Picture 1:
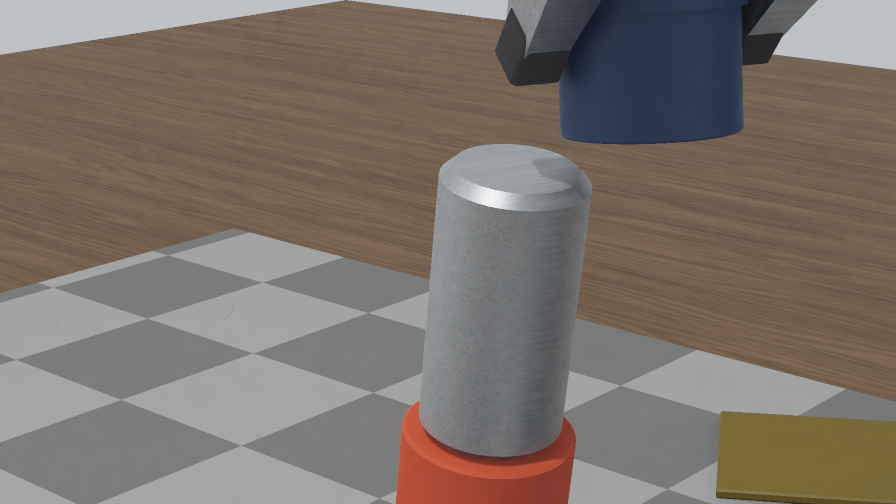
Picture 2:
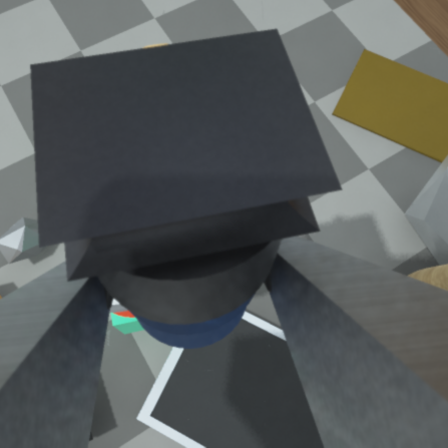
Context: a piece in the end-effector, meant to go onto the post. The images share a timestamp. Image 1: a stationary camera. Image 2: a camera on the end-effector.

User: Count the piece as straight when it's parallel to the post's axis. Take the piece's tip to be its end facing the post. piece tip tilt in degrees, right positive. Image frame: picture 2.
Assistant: 3
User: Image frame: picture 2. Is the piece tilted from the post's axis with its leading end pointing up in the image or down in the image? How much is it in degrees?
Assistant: down, 16 degrees
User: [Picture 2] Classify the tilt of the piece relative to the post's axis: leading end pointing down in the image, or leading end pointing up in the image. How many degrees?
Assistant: down, 16 degrees
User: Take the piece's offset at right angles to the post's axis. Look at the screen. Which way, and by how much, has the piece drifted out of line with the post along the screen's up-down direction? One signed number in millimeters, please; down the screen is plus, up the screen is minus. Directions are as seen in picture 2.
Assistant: +6.3 mm
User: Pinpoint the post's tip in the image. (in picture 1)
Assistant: [516, 168]
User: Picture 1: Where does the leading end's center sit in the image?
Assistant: [651, 132]
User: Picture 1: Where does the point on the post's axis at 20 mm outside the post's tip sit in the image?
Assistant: [529, 48]
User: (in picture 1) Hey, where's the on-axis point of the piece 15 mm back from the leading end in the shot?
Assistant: [648, 36]
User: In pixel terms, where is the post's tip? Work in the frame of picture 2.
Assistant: [113, 263]
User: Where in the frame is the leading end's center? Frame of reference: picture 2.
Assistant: [189, 287]
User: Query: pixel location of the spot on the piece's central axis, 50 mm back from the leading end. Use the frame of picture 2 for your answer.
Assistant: [179, 179]
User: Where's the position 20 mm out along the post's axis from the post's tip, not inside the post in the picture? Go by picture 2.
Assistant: [99, 255]
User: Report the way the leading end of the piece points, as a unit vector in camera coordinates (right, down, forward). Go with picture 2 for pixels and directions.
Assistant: [-0.01, 0.46, 0.89]
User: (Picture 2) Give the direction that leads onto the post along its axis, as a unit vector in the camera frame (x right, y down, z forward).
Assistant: [-0.06, 0.20, 0.98]
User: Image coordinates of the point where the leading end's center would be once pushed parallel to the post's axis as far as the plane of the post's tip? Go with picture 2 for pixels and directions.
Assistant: [189, 288]
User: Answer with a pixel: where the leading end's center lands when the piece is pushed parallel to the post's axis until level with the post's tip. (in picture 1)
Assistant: [645, 177]
